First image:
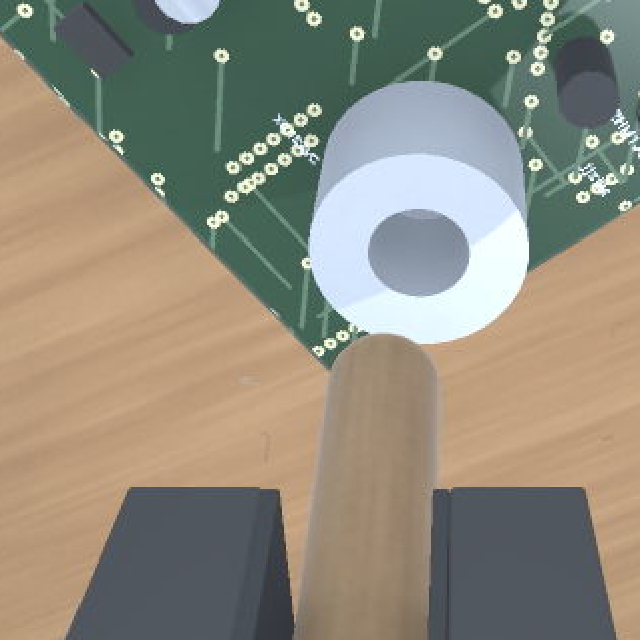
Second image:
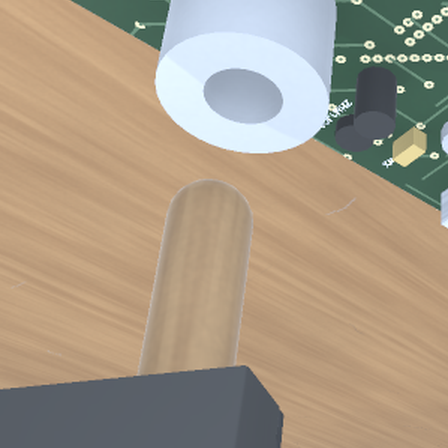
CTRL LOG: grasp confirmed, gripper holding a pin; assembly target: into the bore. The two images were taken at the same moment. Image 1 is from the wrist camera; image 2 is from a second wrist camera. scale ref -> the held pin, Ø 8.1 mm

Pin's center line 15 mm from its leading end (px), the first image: (375, 490)
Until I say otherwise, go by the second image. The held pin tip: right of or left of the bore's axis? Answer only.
Left
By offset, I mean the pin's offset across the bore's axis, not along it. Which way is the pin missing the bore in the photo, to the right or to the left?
It's missing it to the left.
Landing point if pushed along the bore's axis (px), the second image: (231, 84)
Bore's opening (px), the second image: (243, 97)
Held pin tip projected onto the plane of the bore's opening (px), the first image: (394, 259)
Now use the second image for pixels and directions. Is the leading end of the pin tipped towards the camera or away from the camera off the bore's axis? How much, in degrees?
0°
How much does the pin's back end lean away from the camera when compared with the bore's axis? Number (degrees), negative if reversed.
0
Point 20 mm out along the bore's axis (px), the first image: (411, 400)
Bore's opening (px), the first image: (419, 253)
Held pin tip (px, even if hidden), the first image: (386, 357)
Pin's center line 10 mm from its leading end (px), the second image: (202, 273)
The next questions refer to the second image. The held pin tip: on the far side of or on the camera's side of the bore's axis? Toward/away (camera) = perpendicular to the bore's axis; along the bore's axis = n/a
Camera's side
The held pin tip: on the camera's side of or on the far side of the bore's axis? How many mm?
2 mm to the camera's side
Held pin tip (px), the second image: (215, 188)
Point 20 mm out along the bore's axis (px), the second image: (221, 250)
